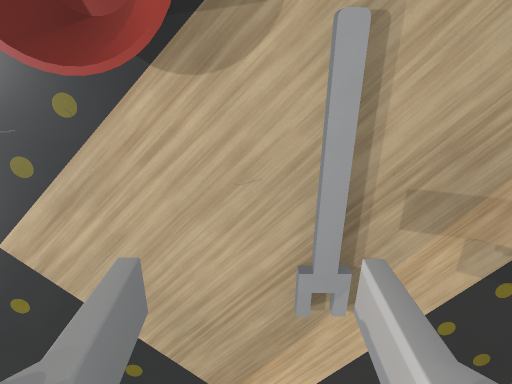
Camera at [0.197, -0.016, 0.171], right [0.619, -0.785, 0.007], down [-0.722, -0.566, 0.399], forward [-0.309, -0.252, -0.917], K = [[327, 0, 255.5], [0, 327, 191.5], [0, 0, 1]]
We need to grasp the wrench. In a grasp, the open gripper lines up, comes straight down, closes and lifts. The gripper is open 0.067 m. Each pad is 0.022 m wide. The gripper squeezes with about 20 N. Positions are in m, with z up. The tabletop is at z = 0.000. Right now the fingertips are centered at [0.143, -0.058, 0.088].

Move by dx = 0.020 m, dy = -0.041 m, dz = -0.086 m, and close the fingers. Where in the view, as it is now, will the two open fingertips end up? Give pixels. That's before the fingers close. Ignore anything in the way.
[271, 199] and [389, 200]

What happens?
It's held firmly, and lifts cleanly.

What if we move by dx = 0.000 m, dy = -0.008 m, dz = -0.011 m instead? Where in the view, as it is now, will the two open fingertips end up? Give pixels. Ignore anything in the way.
[173, 276] and [364, 277]

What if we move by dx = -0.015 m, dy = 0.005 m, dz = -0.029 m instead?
[137, 256] and [302, 257]

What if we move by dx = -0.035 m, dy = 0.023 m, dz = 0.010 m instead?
[7, 342] and [230, 343]
